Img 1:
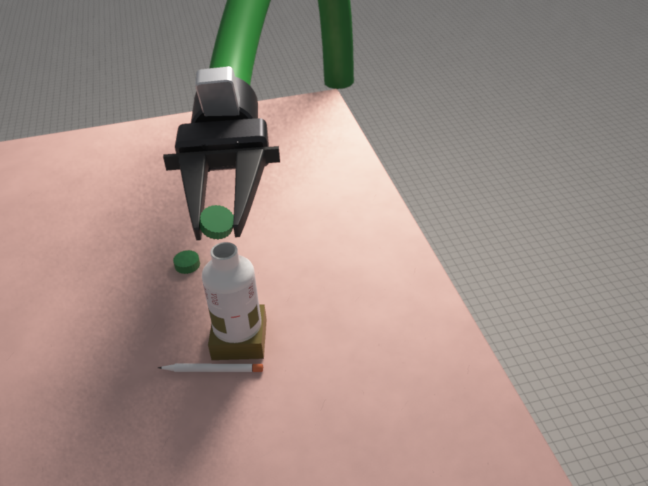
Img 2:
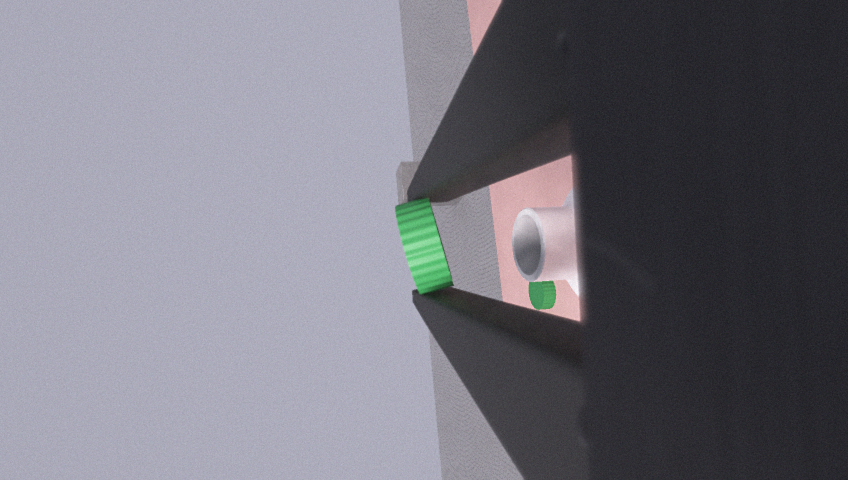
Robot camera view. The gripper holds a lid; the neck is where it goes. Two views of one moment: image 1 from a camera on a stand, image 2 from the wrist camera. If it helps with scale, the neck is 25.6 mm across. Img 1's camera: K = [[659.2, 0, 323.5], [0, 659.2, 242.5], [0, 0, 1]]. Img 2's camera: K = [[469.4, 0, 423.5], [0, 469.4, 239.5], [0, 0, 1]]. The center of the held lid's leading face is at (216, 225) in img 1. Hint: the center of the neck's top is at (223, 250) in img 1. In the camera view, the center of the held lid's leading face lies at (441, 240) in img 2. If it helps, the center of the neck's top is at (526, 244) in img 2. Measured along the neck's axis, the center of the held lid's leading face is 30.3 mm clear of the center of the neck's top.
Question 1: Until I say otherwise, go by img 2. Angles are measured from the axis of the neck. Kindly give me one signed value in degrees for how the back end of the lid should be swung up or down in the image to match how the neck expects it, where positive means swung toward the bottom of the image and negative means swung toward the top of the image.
-13°
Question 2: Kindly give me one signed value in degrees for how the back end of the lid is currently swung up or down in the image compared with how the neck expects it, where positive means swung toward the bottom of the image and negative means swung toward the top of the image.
+13°
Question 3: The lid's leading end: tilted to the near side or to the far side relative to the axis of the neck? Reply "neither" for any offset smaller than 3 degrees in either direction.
near side
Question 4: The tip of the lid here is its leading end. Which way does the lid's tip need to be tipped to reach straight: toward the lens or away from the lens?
Away from the lens, by 16°.
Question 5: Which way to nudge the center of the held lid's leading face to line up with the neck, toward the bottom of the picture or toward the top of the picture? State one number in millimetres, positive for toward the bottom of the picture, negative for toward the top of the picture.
2.8
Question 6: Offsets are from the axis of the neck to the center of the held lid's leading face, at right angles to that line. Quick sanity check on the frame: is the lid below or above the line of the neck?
Above
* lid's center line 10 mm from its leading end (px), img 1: (217, 219)
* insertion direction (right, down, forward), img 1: [0.03, 0.76, 0.65]
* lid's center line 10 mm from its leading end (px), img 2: (411, 249)
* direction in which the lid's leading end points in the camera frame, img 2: [0.96, -0.28, -0.05]
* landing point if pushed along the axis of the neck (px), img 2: (526, 236)
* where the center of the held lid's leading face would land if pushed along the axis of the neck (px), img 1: (220, 250)
